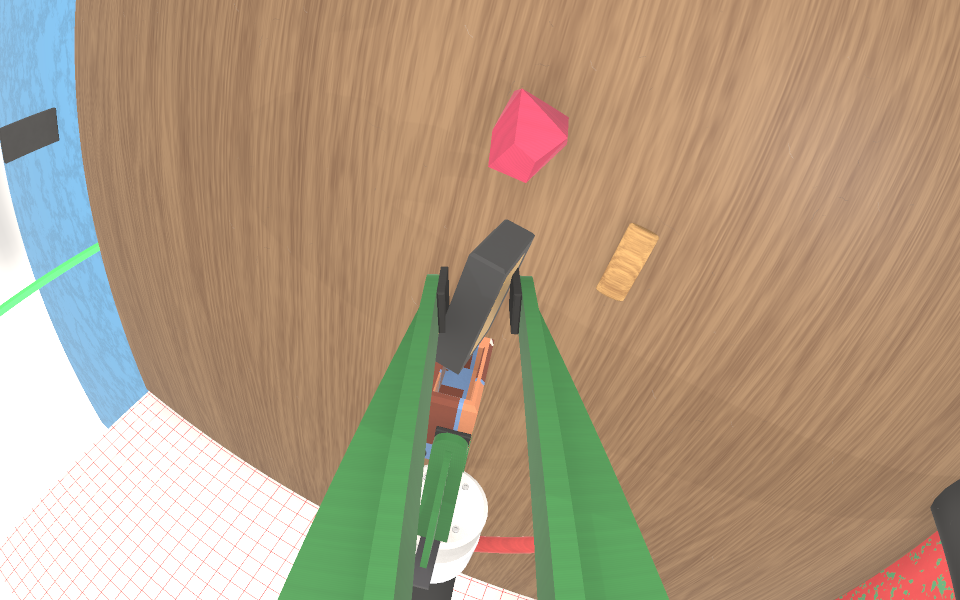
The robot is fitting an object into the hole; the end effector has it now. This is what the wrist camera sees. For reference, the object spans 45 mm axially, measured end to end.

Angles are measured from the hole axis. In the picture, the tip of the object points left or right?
left

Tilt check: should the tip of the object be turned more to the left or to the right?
right

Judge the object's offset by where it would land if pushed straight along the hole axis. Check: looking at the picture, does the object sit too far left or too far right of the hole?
Too far left

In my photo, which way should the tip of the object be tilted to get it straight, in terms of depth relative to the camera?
Toward the camera

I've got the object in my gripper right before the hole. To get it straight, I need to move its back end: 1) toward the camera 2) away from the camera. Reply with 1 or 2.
2

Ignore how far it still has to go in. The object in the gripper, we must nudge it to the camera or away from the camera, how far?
Away from the camera, 17.3 mm.

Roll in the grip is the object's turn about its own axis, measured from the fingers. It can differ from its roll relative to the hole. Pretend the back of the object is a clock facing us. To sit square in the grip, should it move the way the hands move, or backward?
It should move backward, 23.8°.

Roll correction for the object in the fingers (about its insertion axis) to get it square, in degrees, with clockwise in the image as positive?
-23.8°

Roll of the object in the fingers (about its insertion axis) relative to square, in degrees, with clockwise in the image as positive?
23.8°

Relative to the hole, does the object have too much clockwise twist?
Yes.

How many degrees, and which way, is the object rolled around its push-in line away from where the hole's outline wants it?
13.6° clockwise.
